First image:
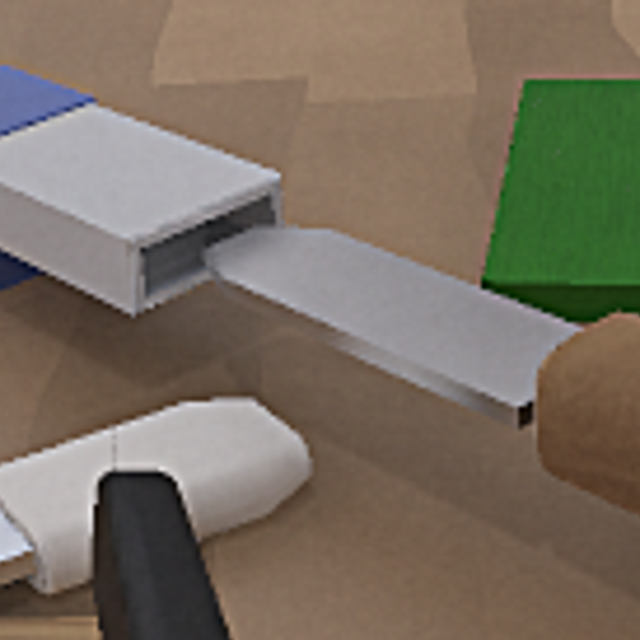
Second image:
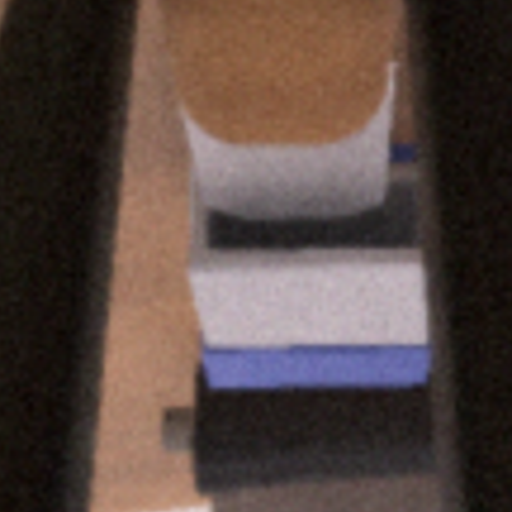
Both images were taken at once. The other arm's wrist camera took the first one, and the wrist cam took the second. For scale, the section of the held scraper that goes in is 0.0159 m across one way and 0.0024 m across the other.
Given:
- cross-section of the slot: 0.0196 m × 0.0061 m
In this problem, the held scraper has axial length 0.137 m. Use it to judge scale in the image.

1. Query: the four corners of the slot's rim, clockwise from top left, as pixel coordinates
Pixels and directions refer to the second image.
x=208, y=181, x=420, y=178, x=422, y=248, x=206, y=251
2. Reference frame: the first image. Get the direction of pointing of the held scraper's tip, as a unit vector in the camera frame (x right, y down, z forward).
[-0.56, -0.25, 0.79]
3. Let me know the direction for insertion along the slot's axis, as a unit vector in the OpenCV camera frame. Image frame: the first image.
[-0.55, -0.25, 0.79]
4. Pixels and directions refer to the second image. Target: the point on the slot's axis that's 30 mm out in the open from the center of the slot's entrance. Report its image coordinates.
x=311, y=124
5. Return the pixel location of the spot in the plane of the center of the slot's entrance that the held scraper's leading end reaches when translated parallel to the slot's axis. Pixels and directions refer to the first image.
x=221, y=238
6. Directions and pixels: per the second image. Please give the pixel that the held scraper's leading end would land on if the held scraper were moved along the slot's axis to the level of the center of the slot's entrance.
x=295, y=215
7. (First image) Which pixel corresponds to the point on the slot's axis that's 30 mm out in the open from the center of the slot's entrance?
x=403, y=327
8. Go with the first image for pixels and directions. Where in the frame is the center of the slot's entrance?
x=210, y=244
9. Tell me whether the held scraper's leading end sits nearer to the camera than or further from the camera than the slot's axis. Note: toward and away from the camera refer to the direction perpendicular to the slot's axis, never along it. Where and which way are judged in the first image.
Further
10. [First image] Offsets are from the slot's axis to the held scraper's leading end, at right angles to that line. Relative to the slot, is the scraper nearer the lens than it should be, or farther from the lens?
Farther
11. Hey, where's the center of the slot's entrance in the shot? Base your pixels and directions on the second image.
x=314, y=214
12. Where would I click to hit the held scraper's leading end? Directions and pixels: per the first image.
x=230, y=242
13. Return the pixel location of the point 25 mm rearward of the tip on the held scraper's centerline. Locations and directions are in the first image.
x=390, y=309
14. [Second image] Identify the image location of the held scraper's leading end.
x=295, y=211
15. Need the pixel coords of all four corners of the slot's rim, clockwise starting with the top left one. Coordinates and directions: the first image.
x=140, y=248, x=273, y=192, x=276, y=240, x=145, y=298
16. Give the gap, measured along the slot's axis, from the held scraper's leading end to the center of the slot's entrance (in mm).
1.5
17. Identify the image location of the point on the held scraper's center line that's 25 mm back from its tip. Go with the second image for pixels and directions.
x=290, y=137
